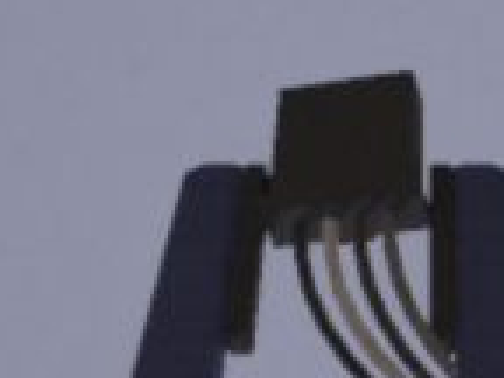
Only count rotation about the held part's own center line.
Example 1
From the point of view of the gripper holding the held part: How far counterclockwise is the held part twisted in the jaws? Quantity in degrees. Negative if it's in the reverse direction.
11

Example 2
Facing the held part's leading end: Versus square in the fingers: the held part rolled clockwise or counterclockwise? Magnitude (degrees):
11° clockwise

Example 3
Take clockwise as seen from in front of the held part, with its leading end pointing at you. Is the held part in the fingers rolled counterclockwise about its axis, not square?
No

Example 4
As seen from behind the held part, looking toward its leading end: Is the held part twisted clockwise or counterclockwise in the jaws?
Counterclockwise
